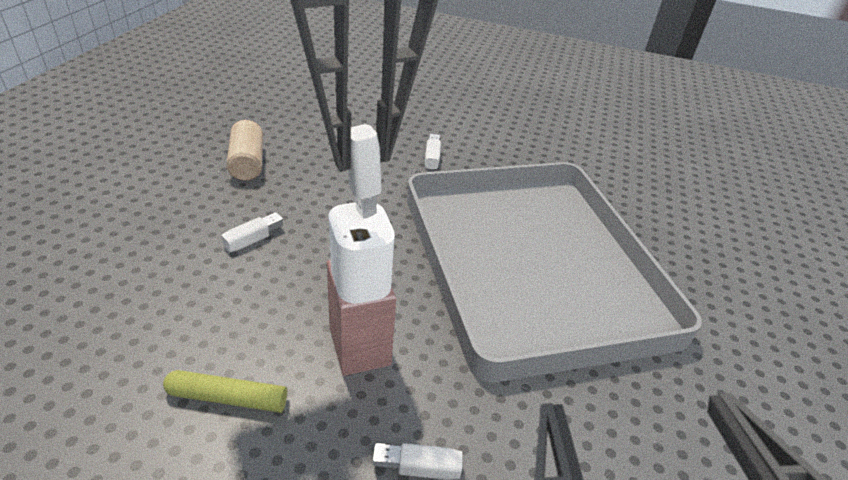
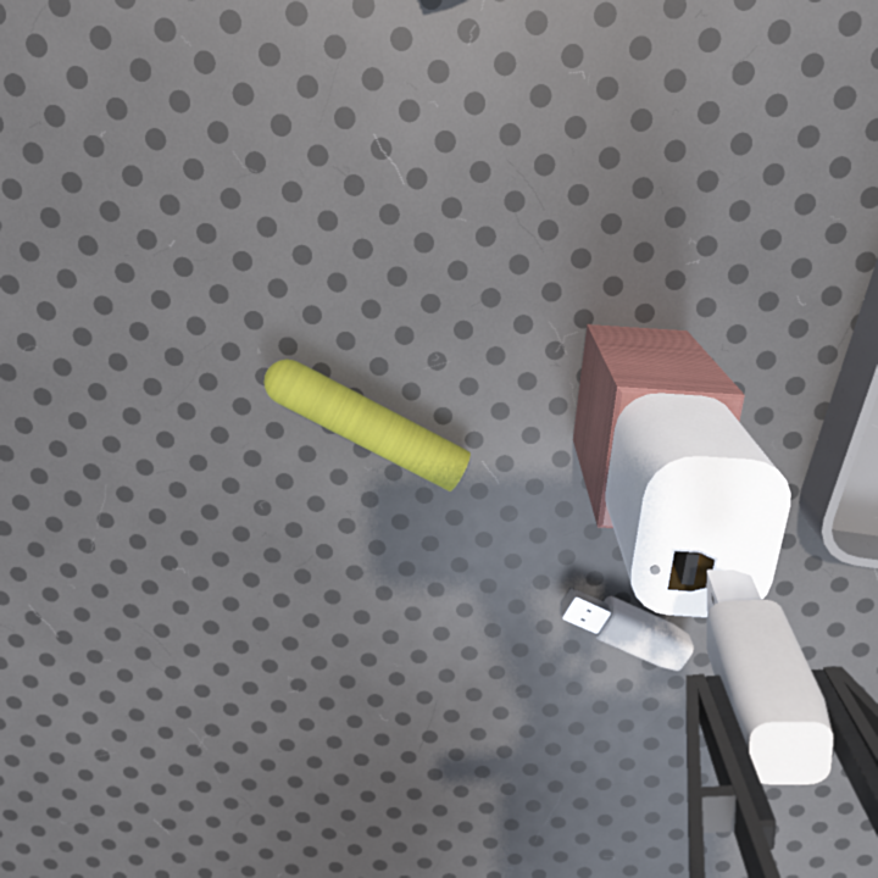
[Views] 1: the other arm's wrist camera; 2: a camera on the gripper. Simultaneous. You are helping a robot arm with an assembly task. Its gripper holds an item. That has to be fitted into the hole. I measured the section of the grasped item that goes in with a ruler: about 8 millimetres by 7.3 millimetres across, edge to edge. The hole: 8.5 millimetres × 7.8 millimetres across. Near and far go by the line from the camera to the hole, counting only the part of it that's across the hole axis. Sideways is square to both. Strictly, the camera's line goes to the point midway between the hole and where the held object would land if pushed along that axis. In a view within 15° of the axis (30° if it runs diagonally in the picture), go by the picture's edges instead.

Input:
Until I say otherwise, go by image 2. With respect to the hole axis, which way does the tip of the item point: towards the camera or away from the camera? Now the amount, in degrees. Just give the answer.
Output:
Away, 2°
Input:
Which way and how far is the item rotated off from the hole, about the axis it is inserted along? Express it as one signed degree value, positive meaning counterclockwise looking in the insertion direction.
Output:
+9°
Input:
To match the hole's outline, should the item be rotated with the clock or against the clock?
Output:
with
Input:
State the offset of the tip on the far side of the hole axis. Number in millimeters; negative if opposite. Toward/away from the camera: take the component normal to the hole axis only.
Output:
-0.4
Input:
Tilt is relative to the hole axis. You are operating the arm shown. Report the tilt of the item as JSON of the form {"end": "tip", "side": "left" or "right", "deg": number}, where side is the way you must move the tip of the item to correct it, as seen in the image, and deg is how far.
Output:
{"end": "tip", "side": "left", "deg": 4}
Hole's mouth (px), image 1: (360, 234)
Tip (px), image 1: (367, 212)
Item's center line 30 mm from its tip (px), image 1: (362, 153)
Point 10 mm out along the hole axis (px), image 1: (360, 216)
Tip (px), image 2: (728, 589)
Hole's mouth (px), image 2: (691, 571)
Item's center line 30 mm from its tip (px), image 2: (771, 704)
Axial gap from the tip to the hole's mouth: 9.7 mm
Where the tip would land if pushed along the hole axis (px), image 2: (713, 560)
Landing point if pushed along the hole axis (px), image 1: (366, 229)
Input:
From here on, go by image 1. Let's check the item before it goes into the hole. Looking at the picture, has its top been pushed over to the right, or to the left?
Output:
Left
